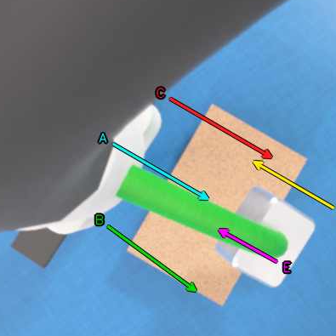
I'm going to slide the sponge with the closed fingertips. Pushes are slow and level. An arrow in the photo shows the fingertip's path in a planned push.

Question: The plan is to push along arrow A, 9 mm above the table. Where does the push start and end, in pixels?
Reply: From [113, 144] to [207, 198]

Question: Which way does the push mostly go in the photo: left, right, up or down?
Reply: right

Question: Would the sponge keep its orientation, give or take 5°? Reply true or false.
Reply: true
